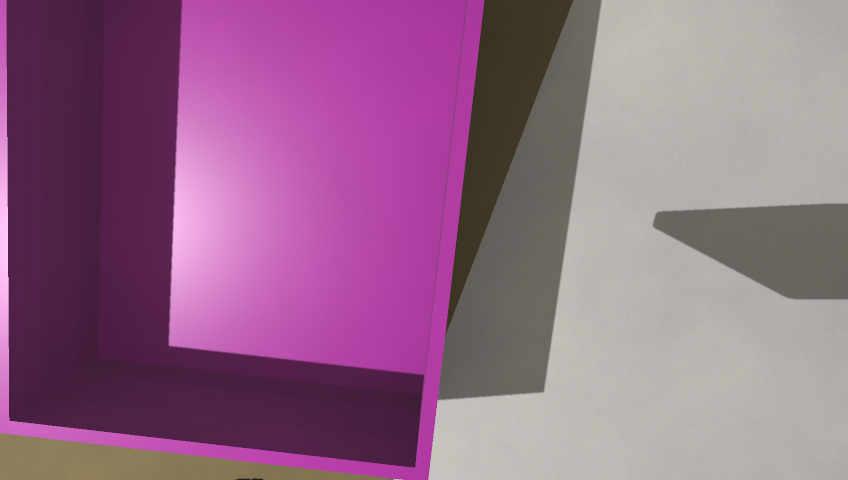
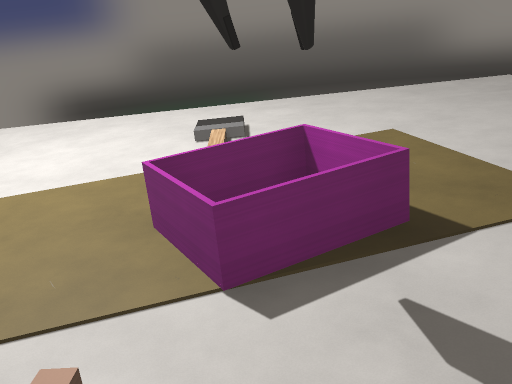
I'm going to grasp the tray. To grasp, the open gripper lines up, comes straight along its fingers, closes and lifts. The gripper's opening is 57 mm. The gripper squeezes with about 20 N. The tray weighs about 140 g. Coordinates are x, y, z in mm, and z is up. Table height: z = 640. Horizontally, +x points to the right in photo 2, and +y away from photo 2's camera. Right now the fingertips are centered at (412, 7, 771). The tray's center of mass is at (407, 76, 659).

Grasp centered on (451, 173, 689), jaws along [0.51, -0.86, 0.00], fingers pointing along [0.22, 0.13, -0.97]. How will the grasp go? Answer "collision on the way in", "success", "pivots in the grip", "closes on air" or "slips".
closes on air
